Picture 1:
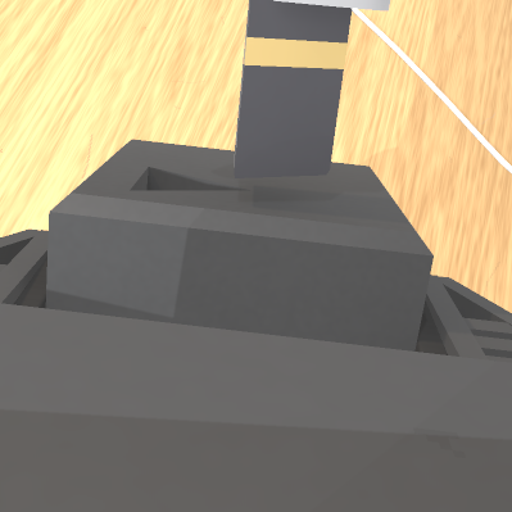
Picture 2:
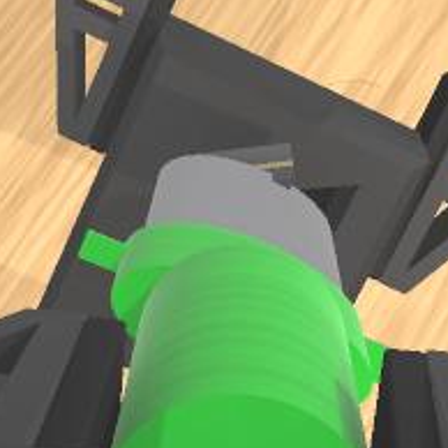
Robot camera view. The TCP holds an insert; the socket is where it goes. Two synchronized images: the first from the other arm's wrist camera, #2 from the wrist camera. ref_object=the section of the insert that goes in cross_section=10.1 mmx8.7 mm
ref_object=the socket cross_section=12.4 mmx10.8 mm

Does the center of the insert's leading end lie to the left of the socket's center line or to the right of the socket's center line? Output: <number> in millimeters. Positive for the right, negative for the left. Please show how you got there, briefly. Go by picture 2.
Tip at [245, 174], socket at [304, 221]
Gap along the axis ≈ 2.6 mm
Pushed straight in, it lands at [246, 168]
Its miss has a component of 58.8 px to the left
Scale that way ≈ 9.26 px/mm
Offset = 58.8 / 9.26 = 6.3 mm
=> -6.3

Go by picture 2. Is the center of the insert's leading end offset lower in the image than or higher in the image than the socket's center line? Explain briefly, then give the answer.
Tip at [245, 174], socket at [304, 221]
Gap along the axis ≈ 2.6 mm
Pushed straight in, it lands at [246, 168]
Its miss has a component of 51.6 px toward the top of the picture
Scale that way ≈ 9.01 px/mm
Offset = 51.6 / 9.01 = 5.7 mm
=> Higher

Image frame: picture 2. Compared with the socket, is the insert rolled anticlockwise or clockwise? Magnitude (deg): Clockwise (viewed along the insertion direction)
Anticlockwise, 2°

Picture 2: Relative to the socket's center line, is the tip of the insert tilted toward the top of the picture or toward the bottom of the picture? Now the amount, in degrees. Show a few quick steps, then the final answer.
Tip at [245, 174]
50 mm back along its center line: [243, 321]
If it were straight, that would be at [224, 338]
The difference has a component of 17.2 px toward the top of the picture
At about 12.6 px/mm, that's 17.2 / 12.6 = 1.4 mm
Its rear end leans asin(1.4 / 50) = 2° that way, so its tip points toward the bottom of the picture
=> Down, 2°
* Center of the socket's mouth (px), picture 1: [177, 181]
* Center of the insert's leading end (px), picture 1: [265, 169]
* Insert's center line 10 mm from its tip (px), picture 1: [278, 55]
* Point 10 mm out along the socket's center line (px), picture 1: [186, 73]
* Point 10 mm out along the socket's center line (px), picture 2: [304, 248]
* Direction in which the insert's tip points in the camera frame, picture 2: [0.04, -0.35, 0.94]
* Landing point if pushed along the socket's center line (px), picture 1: [262, 197]
